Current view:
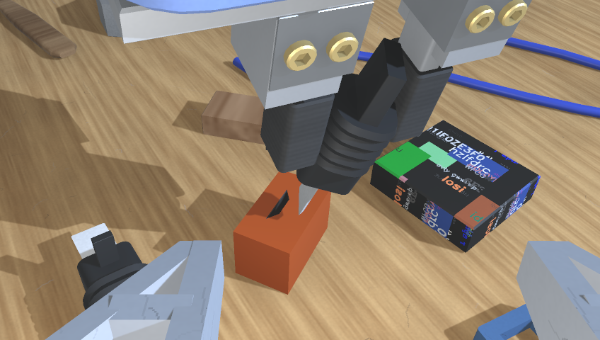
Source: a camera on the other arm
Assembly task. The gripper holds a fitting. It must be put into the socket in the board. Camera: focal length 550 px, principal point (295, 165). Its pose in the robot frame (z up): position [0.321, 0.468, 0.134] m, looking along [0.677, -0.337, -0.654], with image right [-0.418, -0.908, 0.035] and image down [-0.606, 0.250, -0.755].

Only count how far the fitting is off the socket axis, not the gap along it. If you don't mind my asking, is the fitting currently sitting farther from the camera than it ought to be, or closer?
closer
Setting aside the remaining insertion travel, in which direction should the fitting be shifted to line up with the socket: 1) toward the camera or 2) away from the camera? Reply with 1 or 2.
2
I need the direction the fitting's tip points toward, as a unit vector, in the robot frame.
[0.27, 0.23, -0.93]
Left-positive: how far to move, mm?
6 mm
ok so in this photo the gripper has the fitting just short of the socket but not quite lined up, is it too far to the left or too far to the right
too far to the right
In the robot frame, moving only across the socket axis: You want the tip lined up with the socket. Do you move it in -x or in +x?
+x
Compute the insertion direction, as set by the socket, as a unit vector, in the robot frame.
[0.00, 0.00, -1.00]
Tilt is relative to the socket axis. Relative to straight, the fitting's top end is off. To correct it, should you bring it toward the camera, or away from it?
away
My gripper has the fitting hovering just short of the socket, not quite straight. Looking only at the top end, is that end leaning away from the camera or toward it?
Toward the camera.
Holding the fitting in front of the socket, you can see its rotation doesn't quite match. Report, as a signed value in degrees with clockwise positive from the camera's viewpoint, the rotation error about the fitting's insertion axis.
-26 degrees
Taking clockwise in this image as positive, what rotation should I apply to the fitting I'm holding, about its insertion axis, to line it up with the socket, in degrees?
+26°
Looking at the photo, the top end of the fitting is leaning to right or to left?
right
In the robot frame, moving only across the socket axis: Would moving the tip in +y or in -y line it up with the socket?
+y
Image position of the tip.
(300, 202)
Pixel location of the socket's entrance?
(280, 205)
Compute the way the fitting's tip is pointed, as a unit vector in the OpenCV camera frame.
[-0.36, 0.60, 0.72]
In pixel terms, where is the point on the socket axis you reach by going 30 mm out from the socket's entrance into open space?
(282, 123)
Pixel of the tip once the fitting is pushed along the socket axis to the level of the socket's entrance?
(300, 213)
